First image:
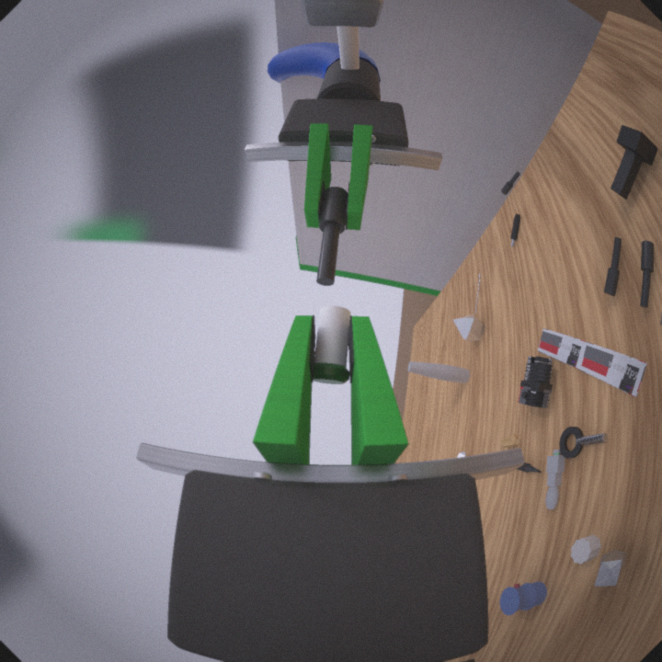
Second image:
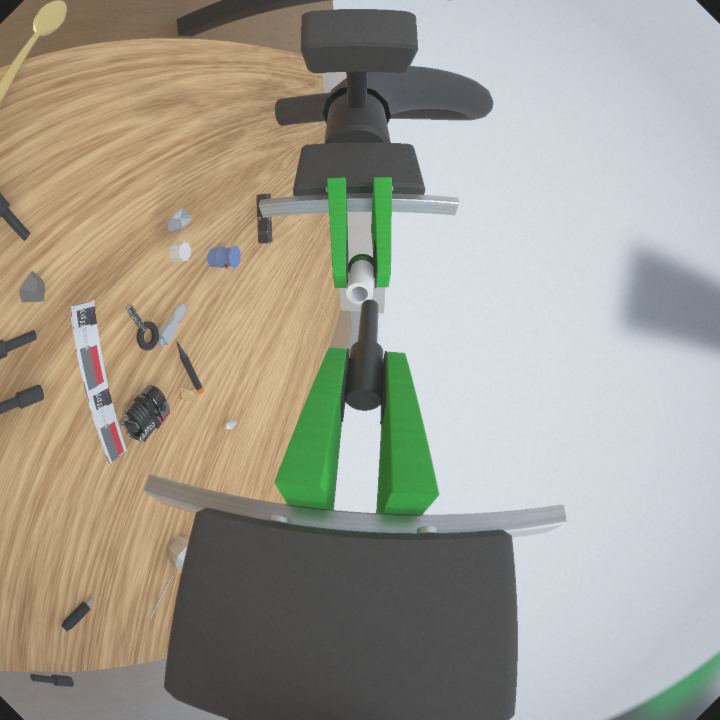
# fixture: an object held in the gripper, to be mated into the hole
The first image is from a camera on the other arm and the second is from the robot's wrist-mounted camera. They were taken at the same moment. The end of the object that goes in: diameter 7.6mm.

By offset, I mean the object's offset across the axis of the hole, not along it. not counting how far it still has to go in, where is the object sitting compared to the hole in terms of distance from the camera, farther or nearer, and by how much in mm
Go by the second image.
nearer, 2.3 mm

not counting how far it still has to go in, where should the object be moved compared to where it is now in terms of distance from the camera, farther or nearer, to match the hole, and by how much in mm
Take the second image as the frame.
farther, 2.3 mm

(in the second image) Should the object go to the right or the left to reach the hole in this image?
The left

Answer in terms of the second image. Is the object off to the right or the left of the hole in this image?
The right

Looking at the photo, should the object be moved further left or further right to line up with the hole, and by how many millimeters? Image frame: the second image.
Further left, 5.3 mm
